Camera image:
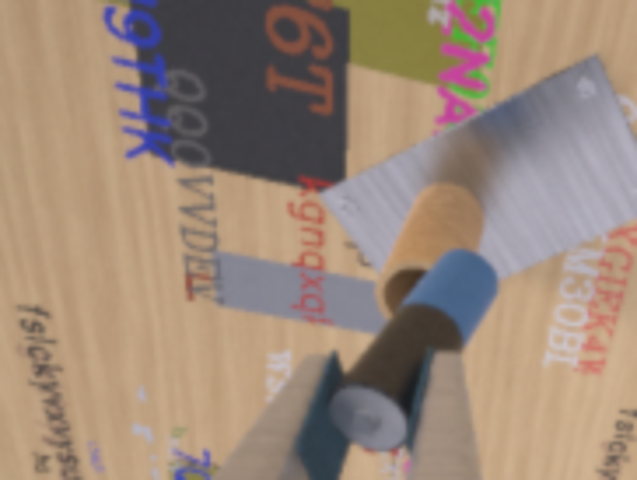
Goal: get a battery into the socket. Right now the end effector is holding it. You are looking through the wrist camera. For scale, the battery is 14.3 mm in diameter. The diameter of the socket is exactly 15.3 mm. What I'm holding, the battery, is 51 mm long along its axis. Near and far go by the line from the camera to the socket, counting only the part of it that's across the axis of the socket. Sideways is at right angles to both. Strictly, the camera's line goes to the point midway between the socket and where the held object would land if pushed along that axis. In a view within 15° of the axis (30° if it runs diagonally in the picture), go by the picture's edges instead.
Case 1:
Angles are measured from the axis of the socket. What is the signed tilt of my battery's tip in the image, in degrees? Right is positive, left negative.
11°
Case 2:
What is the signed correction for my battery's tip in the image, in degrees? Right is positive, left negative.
-11°
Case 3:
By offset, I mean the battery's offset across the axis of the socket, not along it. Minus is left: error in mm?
8.2 mm
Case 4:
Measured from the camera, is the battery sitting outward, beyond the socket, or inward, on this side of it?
Inward
